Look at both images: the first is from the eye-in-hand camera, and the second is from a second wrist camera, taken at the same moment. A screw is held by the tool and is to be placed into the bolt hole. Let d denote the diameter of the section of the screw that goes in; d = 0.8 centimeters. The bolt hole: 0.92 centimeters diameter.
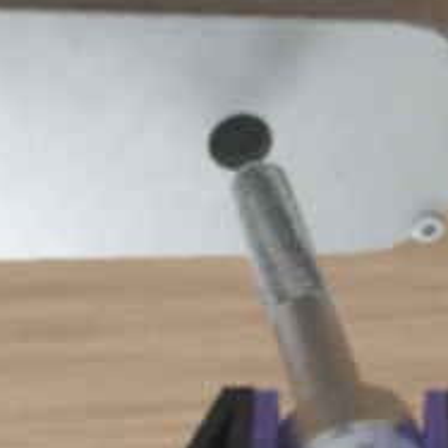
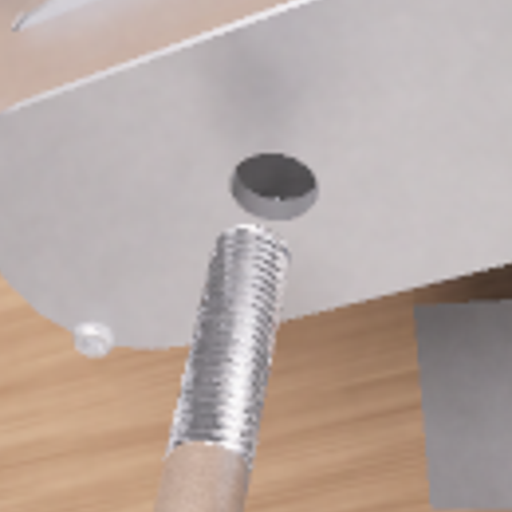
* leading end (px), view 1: x=259, y=185
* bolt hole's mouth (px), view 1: x=240, y=142
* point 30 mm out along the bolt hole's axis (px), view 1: x=285, y=273
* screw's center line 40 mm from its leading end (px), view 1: x=327, y=389
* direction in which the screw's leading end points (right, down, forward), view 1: [-0.20, -0.62, 0.75]
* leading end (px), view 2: x=251, y=252
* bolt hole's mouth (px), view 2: x=273, y=187
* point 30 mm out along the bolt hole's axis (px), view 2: x=231, y=406
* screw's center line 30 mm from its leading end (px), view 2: x=203, y=485
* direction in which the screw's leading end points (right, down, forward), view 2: [0.21, -0.77, 0.60]
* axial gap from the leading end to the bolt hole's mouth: 0.010 m
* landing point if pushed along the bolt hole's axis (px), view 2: x=264, y=186
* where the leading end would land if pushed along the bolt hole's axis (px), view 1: x=245, y=146
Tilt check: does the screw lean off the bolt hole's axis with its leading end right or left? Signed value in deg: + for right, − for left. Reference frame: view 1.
0
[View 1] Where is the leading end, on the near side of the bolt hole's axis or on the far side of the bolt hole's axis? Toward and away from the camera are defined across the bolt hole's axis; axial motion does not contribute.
far side
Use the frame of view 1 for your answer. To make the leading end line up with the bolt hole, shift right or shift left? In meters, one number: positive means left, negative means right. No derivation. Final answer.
0.001
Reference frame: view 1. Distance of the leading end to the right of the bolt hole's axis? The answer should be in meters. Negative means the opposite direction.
0.001
